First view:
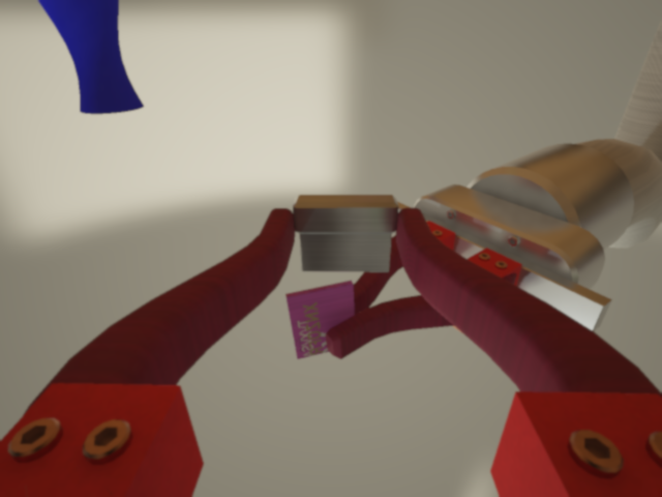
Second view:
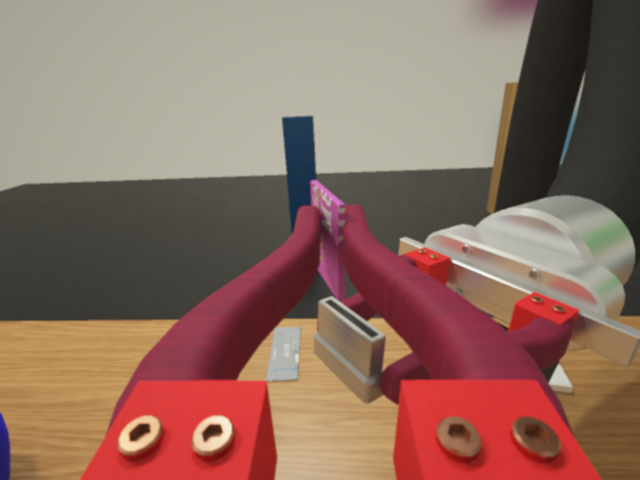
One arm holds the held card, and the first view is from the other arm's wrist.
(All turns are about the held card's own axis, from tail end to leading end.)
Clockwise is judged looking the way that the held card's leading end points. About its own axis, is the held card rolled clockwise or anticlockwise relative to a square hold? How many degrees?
anticlockwise, 20°
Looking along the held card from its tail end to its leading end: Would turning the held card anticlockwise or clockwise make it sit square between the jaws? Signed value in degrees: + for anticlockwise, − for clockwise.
-20
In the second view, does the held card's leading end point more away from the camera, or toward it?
away
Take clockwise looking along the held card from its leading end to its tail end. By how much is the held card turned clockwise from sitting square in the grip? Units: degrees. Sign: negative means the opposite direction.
20
